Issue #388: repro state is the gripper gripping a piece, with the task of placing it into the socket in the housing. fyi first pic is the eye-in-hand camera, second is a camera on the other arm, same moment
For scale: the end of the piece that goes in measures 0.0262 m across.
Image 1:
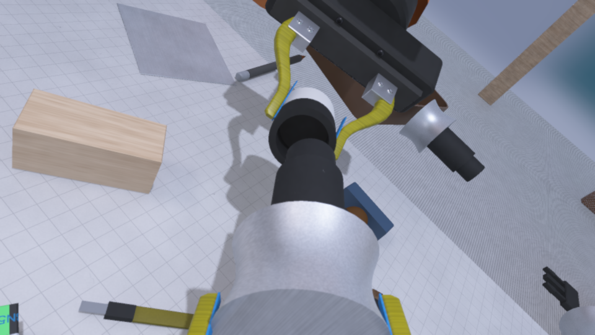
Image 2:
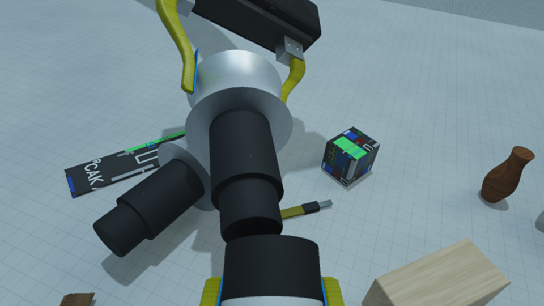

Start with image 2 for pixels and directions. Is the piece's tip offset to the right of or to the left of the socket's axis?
Left

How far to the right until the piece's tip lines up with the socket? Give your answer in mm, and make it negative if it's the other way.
+7.9

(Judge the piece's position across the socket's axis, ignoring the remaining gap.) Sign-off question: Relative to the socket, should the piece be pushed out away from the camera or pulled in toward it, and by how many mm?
In toward the camera, 3.0 mm

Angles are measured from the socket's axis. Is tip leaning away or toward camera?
toward

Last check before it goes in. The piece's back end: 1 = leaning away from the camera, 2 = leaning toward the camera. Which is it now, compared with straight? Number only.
1

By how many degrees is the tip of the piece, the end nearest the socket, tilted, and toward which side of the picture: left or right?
8.2° to the right

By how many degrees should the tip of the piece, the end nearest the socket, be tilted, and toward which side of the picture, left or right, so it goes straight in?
8.2° to the left
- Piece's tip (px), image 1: (310, 157)
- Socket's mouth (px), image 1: (302, 140)
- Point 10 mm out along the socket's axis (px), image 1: (301, 147)
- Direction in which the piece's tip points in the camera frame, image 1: [0.07, -0.63, 0.77]
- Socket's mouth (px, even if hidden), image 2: (271, 248)
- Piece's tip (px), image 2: (252, 233)
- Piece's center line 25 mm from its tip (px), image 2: (246, 185)
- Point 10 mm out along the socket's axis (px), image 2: (271, 224)
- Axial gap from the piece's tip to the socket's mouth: 7.0 mm
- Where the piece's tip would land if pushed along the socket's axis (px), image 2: (252, 250)
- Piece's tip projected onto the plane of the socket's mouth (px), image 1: (311, 152)

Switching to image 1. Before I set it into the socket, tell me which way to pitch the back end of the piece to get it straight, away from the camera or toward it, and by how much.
Toward the camera by 14.6°
